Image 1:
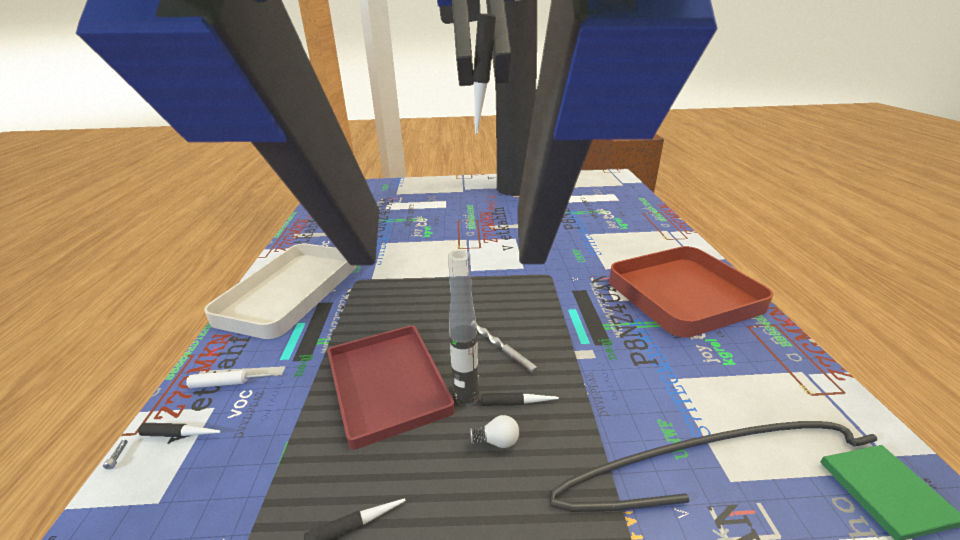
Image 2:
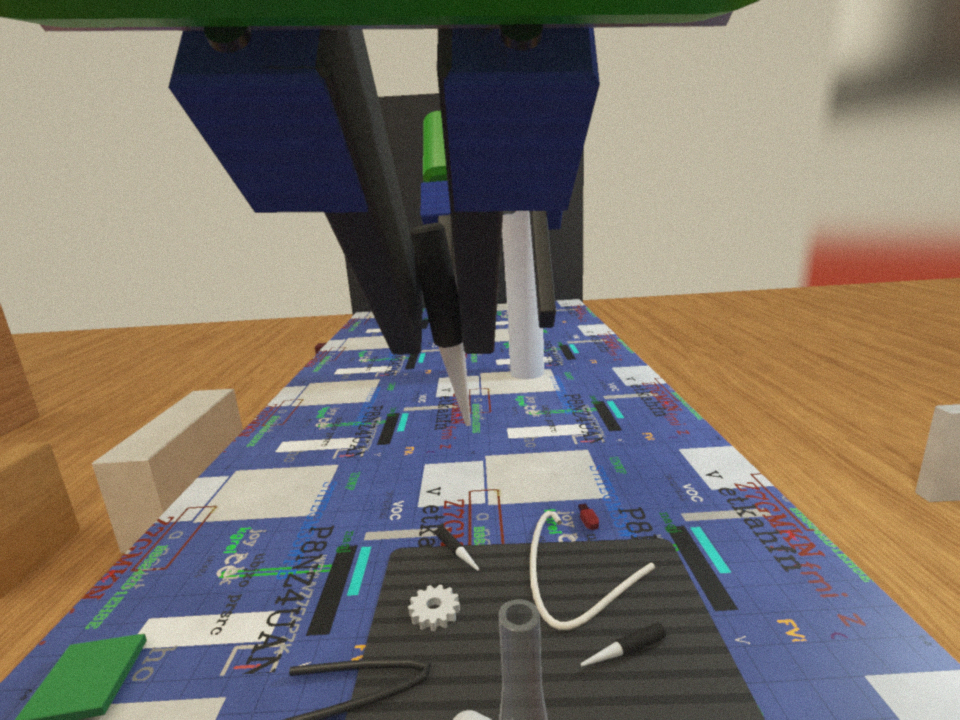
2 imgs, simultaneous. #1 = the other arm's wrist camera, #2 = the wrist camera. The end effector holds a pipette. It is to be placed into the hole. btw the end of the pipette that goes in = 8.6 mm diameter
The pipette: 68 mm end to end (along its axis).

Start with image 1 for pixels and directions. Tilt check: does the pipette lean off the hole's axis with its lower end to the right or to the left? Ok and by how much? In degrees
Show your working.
Lower end at (476, 133)
50 mm back along its center line: (483, 48)
If it were straight, that would be at (474, 48)
The difference has a component of 10.0 px to the right
At about 1.66 px/mm, that's 10.0 / 1.66 = 6.0 mm
Its back end leans asin(6.0 / 50) = 7° that way, so its lower end points to the left
=> Left, 7°

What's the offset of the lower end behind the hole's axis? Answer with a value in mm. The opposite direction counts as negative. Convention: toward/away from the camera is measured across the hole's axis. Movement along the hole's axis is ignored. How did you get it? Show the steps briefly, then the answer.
Image 1: lower end at (476, 133), hole at (459, 254)
Image 2: lower end at (468, 424), hole at (519, 614)
Let g be the gap along the axis, d the offset away from image 1's camera, and s the offset to the right in image 1
s ≈ 15.1 mm
In image 1 it looks 78.9 mm out along the axis: 0.88 g + 0.48 d - 0.01 s = 78.9
In image 2 it looks 58.9 mm out along the axis: 0.72 g - 0.7 d - 0.03 s = 58.9
Solving: g = 87.2 mm, d = 4.9 mm
=> +4.9

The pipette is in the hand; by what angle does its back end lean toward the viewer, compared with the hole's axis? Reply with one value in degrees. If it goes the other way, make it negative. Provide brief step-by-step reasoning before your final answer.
If it were straight, the pipette would be seen about 76° from end-on
It's seen about 81° from end-on
Its back end leans 81 - 76 = 5° away from the viewer, so its lower end points toward the viewer
=> -5
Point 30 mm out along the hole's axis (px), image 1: (457, 217)
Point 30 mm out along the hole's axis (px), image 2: (516, 552)
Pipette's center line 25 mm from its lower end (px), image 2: (454, 358)
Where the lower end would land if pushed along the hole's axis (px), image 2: (482, 624)
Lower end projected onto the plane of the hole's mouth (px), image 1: (479, 250)
